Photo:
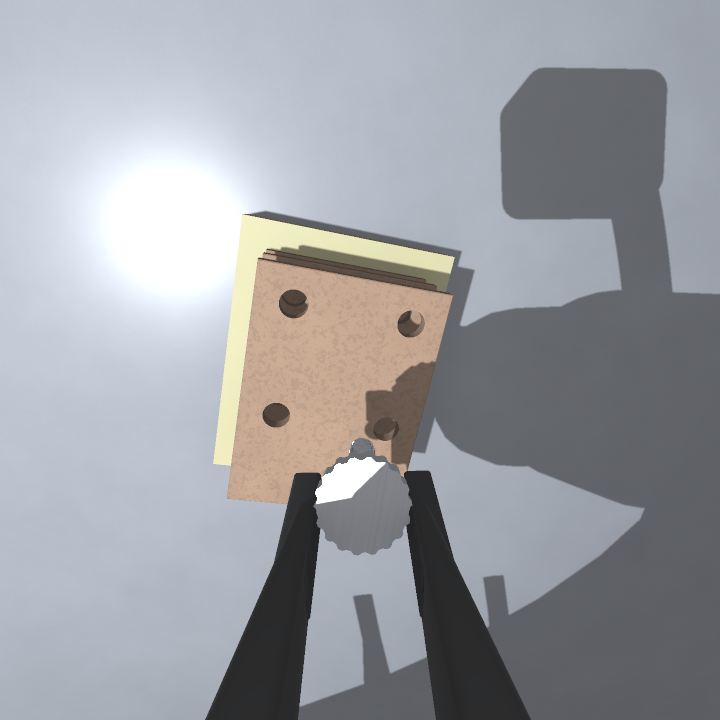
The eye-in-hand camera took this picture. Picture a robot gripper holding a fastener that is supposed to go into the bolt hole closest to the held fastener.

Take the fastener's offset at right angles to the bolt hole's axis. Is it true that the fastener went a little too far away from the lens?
No

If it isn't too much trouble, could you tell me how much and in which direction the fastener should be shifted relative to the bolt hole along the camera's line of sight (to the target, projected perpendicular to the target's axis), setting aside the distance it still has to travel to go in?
5.4 mm away from the camera

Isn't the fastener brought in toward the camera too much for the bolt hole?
Yes

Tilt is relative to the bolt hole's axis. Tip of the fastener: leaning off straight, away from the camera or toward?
Away

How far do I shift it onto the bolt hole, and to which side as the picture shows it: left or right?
12.1 mm to the right
